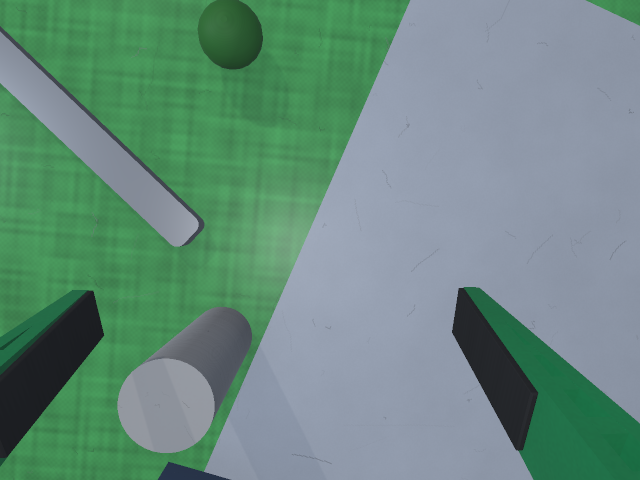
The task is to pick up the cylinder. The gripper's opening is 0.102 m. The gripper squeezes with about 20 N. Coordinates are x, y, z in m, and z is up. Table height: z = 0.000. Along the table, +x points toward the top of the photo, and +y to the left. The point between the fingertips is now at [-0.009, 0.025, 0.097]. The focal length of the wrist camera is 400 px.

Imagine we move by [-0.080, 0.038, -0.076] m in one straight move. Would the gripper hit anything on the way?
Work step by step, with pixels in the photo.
Path of the gripper's tip: [278, 311] to [214, 441]
Height above the table: 0.097 m to 0.020 m
Nothing is in the way.
Answer: No

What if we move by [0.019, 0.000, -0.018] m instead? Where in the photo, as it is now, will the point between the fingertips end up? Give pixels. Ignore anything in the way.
[283, 244]

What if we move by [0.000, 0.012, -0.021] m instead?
[248, 298]

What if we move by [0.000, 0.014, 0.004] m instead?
[225, 315]
